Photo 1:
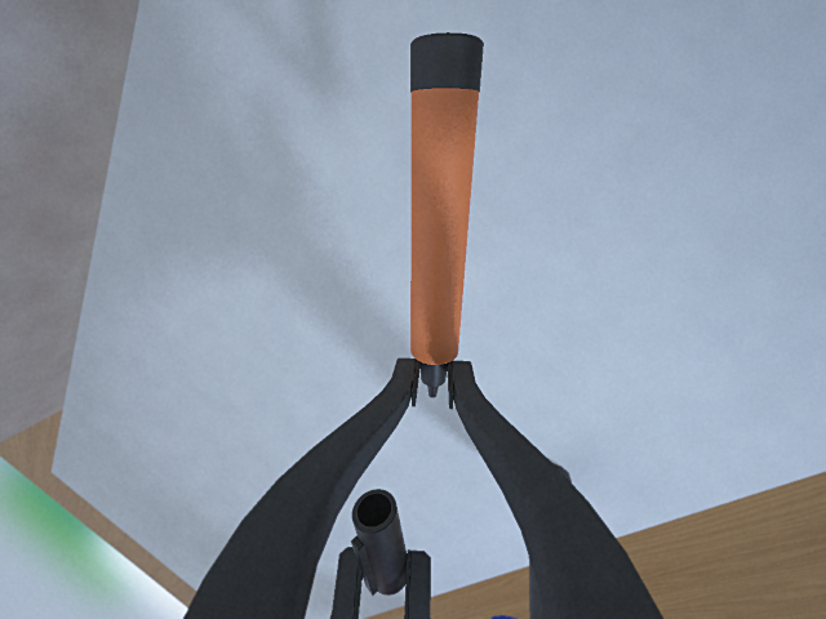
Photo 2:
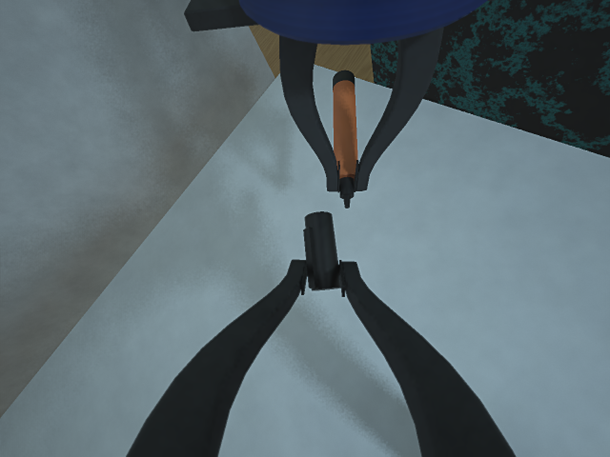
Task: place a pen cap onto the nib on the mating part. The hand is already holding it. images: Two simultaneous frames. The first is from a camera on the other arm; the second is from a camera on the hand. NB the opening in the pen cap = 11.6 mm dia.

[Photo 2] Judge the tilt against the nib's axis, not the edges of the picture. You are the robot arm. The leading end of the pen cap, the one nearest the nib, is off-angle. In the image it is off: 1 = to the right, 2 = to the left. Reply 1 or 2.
2
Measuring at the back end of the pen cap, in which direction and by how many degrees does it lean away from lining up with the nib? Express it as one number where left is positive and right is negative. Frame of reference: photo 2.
-6°
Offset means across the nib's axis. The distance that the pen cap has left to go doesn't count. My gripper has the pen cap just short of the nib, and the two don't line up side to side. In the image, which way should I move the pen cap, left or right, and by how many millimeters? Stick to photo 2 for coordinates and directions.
Right, 18.0 mm
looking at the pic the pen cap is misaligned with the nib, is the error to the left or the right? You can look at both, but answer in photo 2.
to the left
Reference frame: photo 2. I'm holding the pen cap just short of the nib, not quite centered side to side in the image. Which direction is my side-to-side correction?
Rightward.
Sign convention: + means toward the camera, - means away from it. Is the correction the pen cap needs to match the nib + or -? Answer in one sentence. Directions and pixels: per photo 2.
The correction is -.
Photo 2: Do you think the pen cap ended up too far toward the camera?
Yes
